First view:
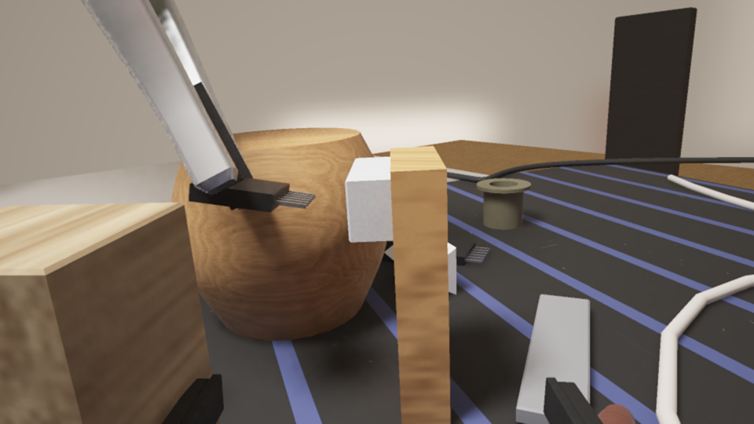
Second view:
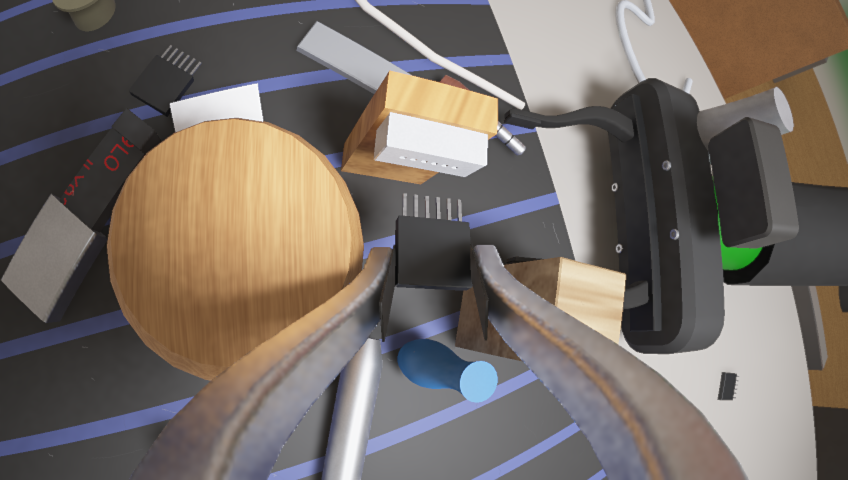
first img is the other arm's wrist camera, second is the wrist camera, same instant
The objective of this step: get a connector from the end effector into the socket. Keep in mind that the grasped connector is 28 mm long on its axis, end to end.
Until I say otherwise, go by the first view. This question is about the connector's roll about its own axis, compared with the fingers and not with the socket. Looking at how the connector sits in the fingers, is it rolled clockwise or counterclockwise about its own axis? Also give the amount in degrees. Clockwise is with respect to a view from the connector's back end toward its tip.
Clockwise, 18 degrees
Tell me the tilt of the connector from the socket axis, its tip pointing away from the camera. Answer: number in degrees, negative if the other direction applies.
3
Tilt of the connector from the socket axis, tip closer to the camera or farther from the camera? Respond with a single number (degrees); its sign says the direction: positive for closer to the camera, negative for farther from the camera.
-3
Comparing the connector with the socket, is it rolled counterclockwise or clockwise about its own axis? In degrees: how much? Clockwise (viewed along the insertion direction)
Counterclockwise, 5 degrees
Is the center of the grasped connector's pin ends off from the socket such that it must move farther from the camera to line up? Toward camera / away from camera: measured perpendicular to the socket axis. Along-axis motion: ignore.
Yes
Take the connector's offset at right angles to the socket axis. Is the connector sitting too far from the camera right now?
No
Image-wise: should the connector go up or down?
Up
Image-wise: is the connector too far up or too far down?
Too far down
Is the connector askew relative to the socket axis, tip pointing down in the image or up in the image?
Down
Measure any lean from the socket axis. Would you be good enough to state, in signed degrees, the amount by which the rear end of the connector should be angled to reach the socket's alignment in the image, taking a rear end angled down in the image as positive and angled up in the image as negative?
+10°
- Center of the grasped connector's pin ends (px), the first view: (311,201)
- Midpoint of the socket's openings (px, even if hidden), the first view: (352,196)
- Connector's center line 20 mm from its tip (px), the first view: (235,190)
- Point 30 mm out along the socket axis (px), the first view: (241,200)
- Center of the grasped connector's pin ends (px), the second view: (432,197)
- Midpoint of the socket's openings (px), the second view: (429,162)
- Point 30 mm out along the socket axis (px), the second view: (423,258)
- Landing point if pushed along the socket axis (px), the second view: (434,164)
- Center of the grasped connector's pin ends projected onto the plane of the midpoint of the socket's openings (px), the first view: (352,199)
